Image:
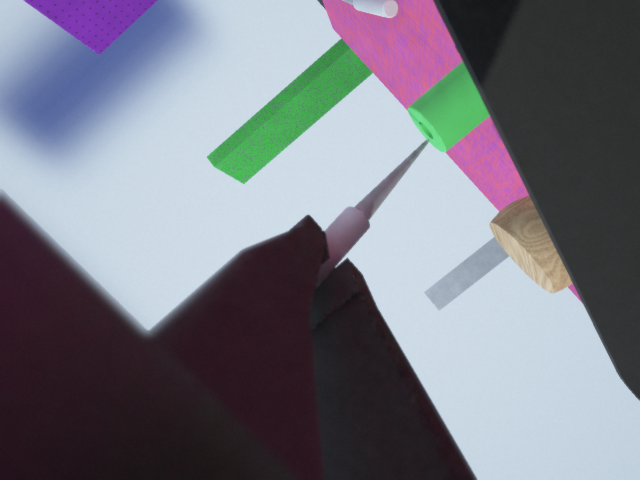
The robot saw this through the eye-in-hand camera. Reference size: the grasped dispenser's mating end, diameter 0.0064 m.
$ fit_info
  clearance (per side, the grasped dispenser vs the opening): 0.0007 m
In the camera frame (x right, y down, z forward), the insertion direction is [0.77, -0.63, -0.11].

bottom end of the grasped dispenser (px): (428, 139)
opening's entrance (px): (426, 130)
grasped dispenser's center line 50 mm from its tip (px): (343, 233)
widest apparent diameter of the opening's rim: 22 px
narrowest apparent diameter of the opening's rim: 5 px
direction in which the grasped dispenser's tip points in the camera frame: [0.61, -0.66, 0.44]
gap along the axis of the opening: 2 mm
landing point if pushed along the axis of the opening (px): (432, 136)
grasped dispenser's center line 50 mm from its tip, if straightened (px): (318, 231)
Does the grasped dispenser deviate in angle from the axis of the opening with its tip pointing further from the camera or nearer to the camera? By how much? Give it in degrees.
further, 33 degrees
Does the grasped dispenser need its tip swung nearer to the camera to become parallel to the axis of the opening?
yes
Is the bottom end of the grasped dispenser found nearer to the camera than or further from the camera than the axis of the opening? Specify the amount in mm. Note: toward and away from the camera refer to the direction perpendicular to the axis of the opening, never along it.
nearer, 2 mm
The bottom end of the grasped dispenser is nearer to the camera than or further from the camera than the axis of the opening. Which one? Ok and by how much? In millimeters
nearer, 2 mm
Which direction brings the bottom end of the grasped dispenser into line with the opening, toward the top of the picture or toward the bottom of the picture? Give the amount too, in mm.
up, 3 mm
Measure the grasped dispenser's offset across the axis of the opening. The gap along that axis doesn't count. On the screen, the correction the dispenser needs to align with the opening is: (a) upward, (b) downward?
(a) upward
